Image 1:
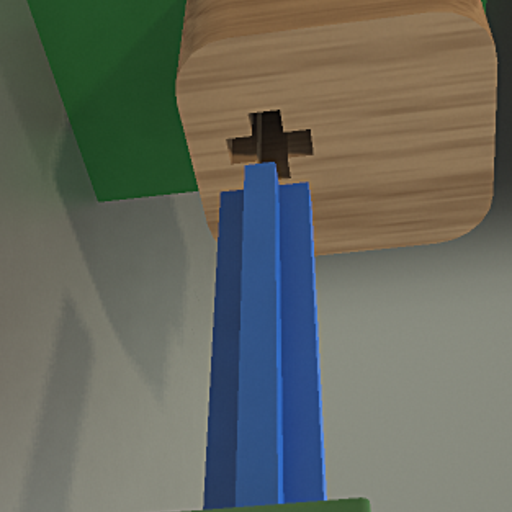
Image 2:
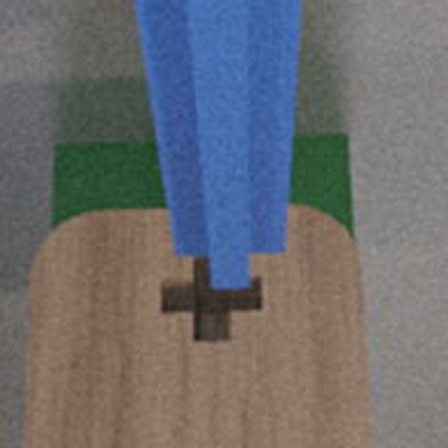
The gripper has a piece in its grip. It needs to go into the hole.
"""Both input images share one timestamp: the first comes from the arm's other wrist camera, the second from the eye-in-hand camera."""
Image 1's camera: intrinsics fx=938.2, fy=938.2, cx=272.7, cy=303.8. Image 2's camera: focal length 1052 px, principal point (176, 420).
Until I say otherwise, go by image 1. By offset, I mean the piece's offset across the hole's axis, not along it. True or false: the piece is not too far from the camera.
True
